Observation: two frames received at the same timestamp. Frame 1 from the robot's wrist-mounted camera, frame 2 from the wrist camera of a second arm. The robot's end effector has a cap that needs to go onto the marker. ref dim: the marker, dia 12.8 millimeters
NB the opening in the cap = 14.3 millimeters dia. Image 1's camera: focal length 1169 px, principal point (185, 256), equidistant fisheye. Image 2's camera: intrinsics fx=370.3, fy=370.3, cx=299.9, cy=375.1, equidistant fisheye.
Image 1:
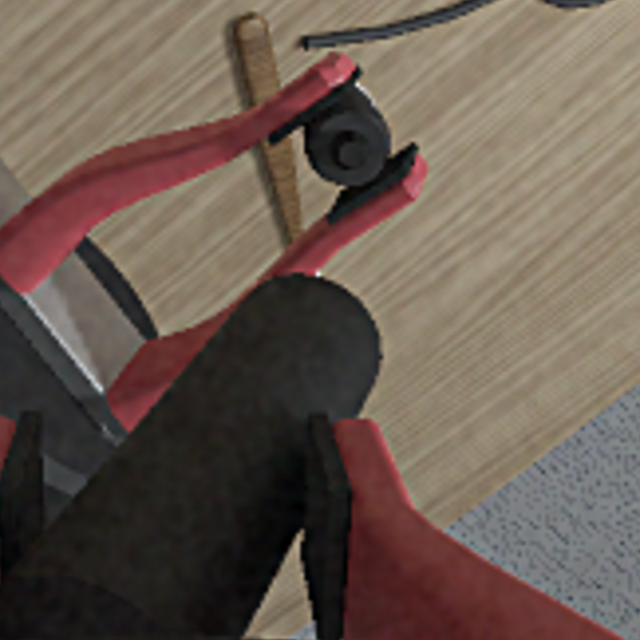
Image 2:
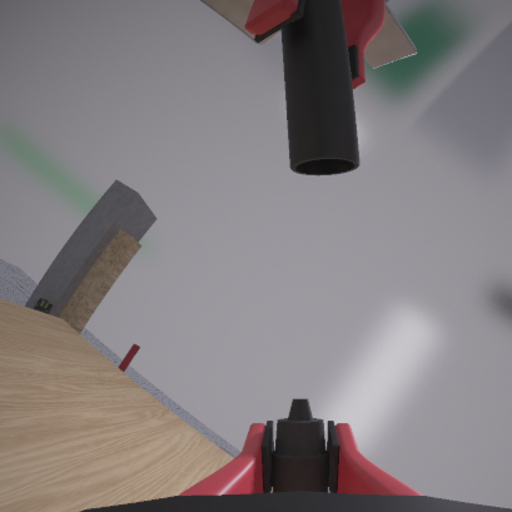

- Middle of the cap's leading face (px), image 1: (306, 345)
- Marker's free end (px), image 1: (351, 154)
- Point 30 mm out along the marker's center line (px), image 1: (362, 187)
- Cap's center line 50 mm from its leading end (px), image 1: (116, 626)
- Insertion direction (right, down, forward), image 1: [0.09, -0.23, 0.97]
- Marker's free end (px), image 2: (300, 399)
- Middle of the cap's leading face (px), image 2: (325, 167)
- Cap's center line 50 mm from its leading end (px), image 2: (311, 11)
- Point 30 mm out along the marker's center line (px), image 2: (300, 279)
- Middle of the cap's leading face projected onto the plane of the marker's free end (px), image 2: (328, 401)
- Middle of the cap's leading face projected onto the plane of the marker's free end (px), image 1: (303, 237)
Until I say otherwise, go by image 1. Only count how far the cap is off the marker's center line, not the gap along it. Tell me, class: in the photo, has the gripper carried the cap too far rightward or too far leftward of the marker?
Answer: It has carried it too far leftward.
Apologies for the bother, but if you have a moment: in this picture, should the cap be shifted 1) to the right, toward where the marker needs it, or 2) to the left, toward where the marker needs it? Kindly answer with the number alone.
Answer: 1
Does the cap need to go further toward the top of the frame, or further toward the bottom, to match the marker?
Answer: Further toward the top
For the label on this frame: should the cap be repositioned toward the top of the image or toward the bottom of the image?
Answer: Top
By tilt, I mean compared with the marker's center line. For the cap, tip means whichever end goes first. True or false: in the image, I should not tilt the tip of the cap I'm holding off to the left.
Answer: False
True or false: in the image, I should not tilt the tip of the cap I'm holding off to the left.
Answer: False
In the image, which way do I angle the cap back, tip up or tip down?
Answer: Tip down
